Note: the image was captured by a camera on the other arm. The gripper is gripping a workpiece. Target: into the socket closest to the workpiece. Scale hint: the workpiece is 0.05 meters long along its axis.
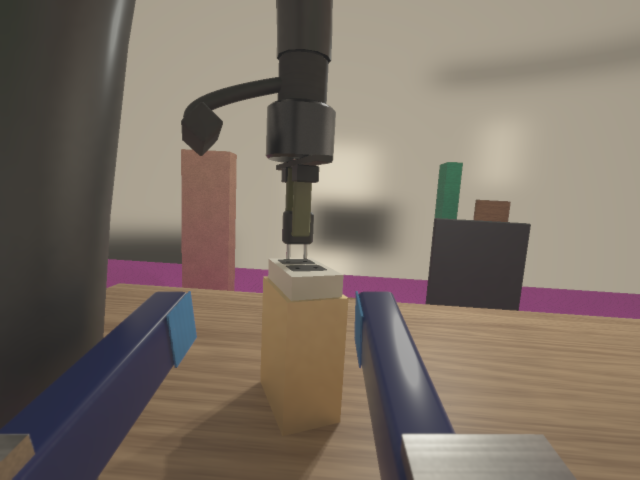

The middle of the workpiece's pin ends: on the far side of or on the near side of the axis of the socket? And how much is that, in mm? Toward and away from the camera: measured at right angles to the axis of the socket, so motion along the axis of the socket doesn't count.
Can't tell exactly from this view: somewhere between 11 mm to the near side and 12 mm to the far side. A closer look or another angle would help.

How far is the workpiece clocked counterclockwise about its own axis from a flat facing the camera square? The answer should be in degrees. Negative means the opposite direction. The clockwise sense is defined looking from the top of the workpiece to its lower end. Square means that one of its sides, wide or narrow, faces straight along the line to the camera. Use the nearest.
+19

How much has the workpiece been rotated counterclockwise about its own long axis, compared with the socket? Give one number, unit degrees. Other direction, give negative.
0
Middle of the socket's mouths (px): (296, 261)
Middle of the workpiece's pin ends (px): (296, 258)
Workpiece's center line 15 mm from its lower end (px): (297, 244)
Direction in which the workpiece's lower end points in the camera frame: [-0.05, 0.99, 0.14]
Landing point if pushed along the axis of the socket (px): (296, 261)
